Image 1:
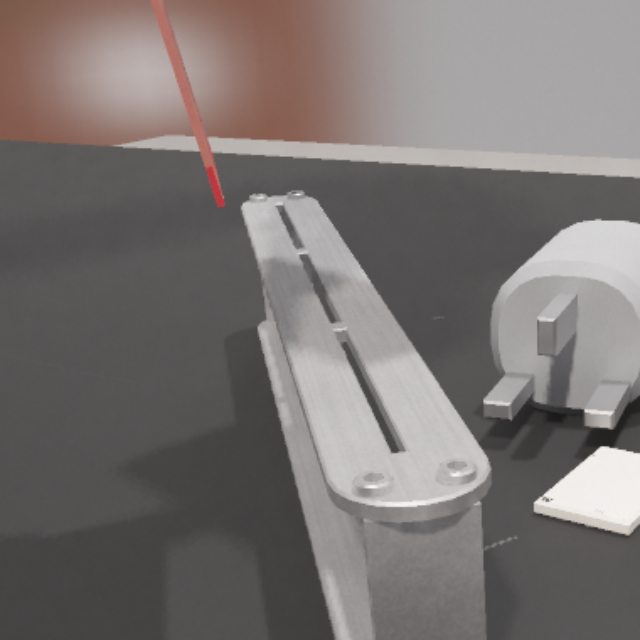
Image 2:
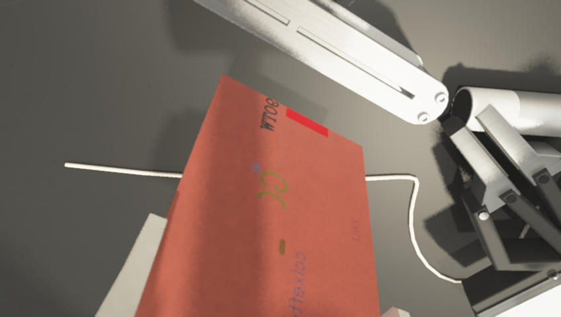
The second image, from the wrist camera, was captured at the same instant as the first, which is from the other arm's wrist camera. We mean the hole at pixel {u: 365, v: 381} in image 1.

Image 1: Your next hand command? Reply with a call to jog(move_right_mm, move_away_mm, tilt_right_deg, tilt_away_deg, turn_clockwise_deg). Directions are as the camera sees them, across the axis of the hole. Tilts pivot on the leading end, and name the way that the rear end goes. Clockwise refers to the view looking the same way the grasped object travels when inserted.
jog(18.8, -17.8, 10, 1, 0)
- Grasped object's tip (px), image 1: (214, 174)
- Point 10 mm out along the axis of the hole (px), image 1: (359, 317)
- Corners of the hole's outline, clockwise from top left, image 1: (334, 330), (345, 329), (406, 449), (391, 451)
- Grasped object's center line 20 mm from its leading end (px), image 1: (168, 33)
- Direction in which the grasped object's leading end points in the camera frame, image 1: [0.20, 0.85, 0.49]
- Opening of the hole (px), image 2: (358, 65)
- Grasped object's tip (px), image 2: (295, 112)
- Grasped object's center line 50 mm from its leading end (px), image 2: (283, 236)
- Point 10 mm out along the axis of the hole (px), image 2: (363, 75)
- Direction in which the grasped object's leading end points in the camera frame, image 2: [0.09, -0.68, 0.73]
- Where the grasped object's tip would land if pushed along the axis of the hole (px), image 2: (293, 79)
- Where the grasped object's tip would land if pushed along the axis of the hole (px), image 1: (241, 355)
